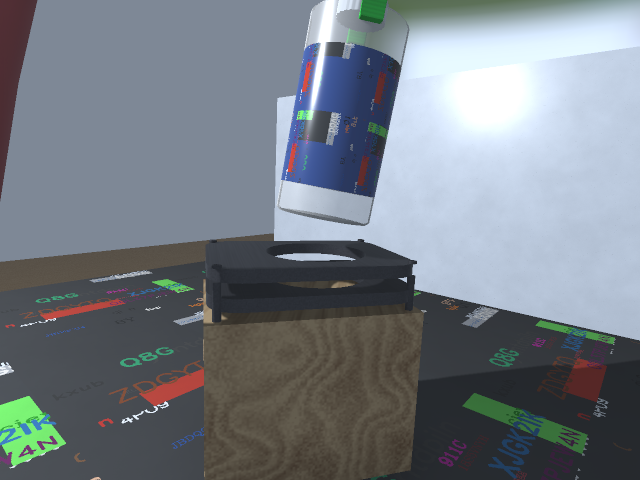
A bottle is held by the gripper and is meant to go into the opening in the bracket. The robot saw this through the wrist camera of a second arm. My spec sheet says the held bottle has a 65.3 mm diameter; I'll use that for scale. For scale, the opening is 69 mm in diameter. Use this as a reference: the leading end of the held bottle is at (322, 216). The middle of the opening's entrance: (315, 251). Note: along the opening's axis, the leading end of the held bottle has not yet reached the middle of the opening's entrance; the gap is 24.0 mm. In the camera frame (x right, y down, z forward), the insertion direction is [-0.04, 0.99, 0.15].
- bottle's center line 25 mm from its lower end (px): (329, 181)
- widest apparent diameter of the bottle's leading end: 88 px
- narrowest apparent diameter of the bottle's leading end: 6 px
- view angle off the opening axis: 79.6°
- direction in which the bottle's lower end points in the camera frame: [-0.19, 0.97, 0.12]
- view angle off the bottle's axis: 86.3°
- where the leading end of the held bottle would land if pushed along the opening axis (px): (321, 250)
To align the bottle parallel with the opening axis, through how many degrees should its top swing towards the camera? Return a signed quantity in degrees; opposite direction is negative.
1.5
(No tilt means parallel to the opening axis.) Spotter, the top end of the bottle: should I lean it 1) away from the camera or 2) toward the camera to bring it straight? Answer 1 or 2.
2
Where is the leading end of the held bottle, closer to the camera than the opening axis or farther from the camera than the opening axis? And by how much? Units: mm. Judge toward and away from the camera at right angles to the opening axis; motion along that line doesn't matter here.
Hard to tell from this view: somewhere between 9.0 mm closer and 8.0 mm farther. A closer look or another angle would help.
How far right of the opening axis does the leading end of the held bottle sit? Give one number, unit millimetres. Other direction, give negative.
3.7
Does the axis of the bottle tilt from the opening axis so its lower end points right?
no
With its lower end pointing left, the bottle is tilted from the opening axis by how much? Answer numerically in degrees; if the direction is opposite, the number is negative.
8.5
